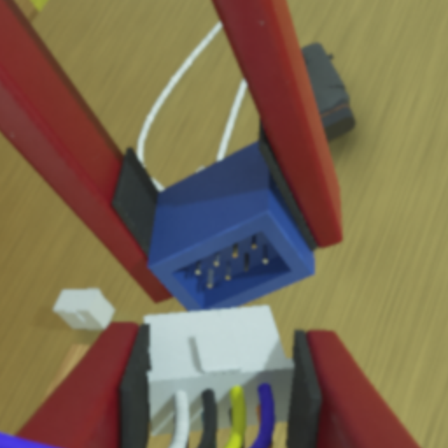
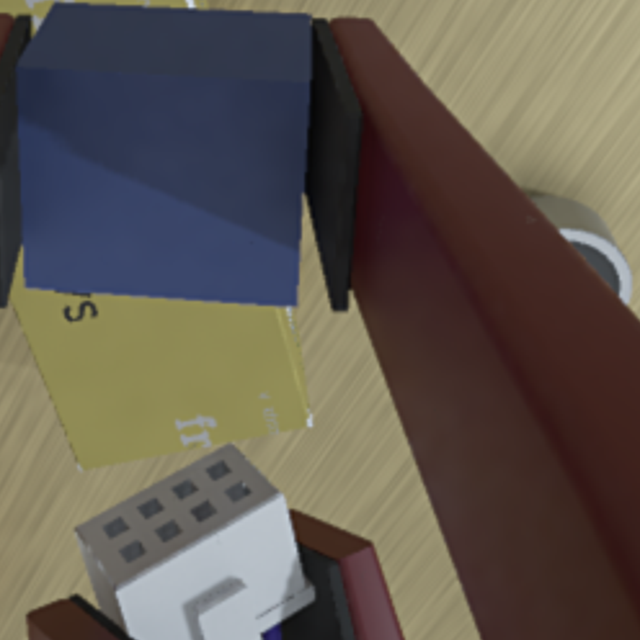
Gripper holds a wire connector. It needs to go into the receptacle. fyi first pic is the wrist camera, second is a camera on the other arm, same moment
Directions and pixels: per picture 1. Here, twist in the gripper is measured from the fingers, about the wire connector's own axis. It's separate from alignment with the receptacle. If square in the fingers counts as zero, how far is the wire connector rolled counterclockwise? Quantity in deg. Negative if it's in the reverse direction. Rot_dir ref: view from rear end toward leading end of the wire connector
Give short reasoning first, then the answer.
Across its leading end, its midline runs from [145, 341] to [266, 330]
Square in the fingers, that would run from [145, 341] to [266, 331]
So it's rolled about 0°
So: 0
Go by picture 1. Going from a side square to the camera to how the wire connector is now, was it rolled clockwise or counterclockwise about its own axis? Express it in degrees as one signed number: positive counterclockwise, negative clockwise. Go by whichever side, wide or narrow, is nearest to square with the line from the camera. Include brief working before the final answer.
Across its leading end, its midline runs from [145, 341] to [266, 330]
Square to the camera, that would run from [146, 349] to [265, 322]
So it's rolled about 11° clockwise
So: -11
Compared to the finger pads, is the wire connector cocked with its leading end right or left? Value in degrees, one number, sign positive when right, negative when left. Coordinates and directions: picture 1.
-11
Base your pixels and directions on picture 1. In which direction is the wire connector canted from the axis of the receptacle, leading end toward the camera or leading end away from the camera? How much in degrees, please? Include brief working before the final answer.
If it were straight, the wire connector would be seen about 47° from end-on
It's seen about 41° from end-on
Its rear end leans 47 - 41 = 6° toward the camera, so its leading end points away from the camera
So: away, 6°
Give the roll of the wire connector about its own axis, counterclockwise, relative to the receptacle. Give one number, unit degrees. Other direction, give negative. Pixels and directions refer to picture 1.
-34
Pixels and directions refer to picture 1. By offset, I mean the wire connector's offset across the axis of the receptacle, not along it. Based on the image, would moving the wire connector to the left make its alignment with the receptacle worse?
Yes
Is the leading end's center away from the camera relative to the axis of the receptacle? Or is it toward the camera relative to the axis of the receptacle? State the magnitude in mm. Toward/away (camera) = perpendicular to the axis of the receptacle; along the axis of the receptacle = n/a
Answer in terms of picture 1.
toward, 8.8 mm
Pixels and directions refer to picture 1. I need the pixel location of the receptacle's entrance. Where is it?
[231, 272]
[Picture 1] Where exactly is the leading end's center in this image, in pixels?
[206, 336]
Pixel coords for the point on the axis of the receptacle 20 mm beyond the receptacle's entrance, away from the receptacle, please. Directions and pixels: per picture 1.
[227, 349]
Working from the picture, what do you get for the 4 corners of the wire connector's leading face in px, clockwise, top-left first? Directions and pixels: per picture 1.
[144, 314], [268, 304], [264, 355], [146, 366]
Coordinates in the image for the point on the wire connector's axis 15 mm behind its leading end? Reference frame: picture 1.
[221, 400]
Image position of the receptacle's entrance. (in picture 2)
[169, 252]
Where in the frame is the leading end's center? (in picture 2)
[176, 509]
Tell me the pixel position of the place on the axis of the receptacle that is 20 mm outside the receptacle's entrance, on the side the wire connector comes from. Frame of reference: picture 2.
[168, 408]
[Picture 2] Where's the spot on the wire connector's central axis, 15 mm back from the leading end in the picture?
[206, 614]
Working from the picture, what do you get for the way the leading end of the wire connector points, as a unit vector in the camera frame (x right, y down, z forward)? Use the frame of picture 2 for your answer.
[-0.22, -0.90, -0.37]
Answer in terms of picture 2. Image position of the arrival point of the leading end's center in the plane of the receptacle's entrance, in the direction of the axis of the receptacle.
[179, 304]
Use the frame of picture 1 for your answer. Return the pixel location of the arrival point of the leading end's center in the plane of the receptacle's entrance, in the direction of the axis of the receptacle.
[213, 234]
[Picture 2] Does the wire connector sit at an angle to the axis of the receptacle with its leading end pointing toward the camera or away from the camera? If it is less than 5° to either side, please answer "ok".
ok
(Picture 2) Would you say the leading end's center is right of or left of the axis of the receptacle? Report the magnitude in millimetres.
right, 1.0 mm
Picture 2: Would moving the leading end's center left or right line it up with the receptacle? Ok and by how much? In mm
left, 1.0 mm
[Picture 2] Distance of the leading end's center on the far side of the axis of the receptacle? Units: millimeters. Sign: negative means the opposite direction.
-9.5
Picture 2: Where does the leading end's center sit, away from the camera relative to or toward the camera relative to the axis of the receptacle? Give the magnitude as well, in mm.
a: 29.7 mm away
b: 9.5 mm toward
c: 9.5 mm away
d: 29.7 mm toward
b
